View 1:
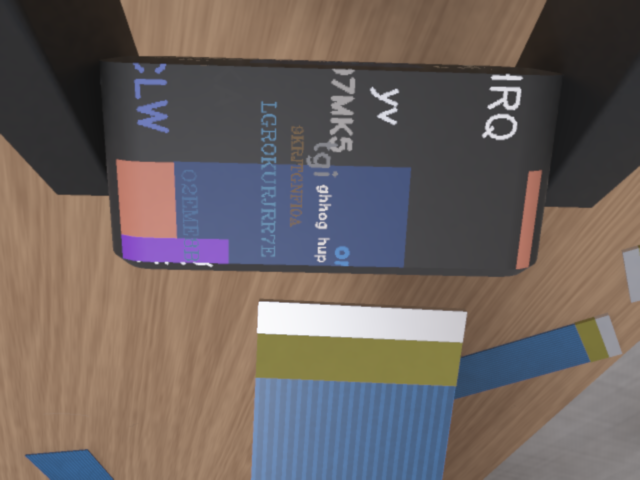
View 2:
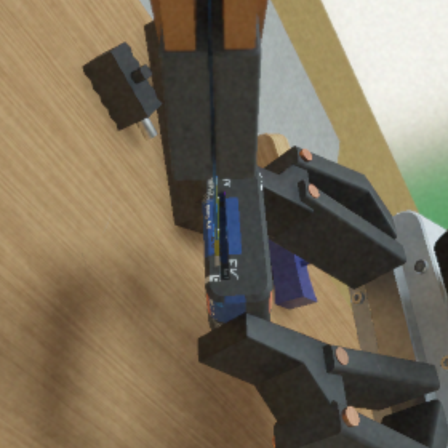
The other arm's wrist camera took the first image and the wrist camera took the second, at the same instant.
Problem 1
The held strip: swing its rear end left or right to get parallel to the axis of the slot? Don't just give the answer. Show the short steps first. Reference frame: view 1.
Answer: Leading end at [363, 305]
20 mm back along its center line: [349, 449]
If it were straight, that would be at [355, 448]
The difference has a component of 5.8 px left
At about 7.81 px/mm, that's 5.8 / 7.81 = 0.7 mm
Its rear end leans asin(0.7 / 20) = 2° that way, so its leading end points right
Final answer: Right
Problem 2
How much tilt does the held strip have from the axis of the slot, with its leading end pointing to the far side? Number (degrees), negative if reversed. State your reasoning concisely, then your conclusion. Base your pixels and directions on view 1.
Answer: Leading end at [363, 305]
20 mm back along its center line: [349, 449]
If it were straight, that would be at [355, 448]
The difference has a component of 1.9 px to the near side
At about 4.78 px/mm, that's 1.9 / 4.78 = 0.4 mm
Its rear end leans asin(0.4 / 20) = 1° that way, so its leading end points to the far side
Final answer: 1
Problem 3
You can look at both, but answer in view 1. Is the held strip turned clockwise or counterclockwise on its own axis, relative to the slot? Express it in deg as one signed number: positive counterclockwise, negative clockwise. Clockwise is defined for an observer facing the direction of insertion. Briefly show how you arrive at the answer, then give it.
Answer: Across its leading end, its midline runs from [259, 300] to [465, 310]
Matched to the slot, that would run from [259, 299] to [465, 311]
So it's rolled about 1° clockwise
Final answer: -1
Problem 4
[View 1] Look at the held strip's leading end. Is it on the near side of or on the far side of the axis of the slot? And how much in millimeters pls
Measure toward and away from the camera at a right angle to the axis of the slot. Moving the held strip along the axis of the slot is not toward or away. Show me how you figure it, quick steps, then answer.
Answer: View 1: leading end at [363, 305], slot at [349, 242]
View 2: leading end at [216, 221], slot at [222, 233]
Let g be the gap along the axis, d the offset away from view 1's camera, and s the offset to the right in view 1
s ≈ 2.0 mm
In view 1 it looks 7.4 mm out along the axis: 0.95 g - 0.31 d = 7.4
In view 2 it looks -1.3 mm across the axis (right is positive): -1.0 d + 0.09 s = -1.3
Solving: g = 8.3 mm, d = 1.5 mm
Final answer: Far side, 1.5 mm
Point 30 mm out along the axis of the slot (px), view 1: [339, 465]
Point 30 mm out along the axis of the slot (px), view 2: [218, 154]
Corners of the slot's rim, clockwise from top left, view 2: [216, 192], [224, 192], [229, 278], [220, 279]
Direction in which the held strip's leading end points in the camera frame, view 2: [0.02, 0.66, 0.75]
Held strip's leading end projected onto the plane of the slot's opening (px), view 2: [217, 240]
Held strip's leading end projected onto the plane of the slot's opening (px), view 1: [367, 239]
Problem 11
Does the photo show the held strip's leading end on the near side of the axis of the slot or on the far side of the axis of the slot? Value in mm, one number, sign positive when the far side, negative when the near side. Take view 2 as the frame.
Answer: -2.1
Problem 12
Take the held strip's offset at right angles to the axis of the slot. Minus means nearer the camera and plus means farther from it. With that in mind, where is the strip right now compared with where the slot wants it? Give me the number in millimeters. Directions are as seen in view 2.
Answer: -2.1 mm
